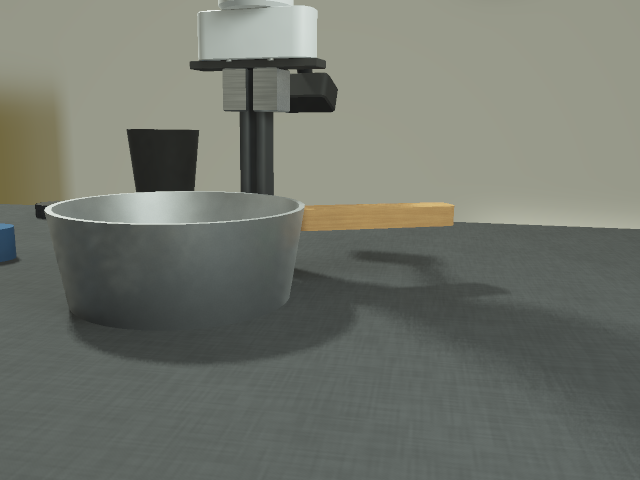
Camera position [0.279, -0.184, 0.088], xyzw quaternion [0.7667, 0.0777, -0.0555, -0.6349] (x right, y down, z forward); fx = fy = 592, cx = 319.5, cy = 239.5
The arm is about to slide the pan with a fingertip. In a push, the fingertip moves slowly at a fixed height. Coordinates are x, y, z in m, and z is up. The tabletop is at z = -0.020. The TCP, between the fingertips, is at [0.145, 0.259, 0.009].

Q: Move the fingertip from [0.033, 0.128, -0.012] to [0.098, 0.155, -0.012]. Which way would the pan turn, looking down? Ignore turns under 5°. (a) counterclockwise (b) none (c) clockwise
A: b
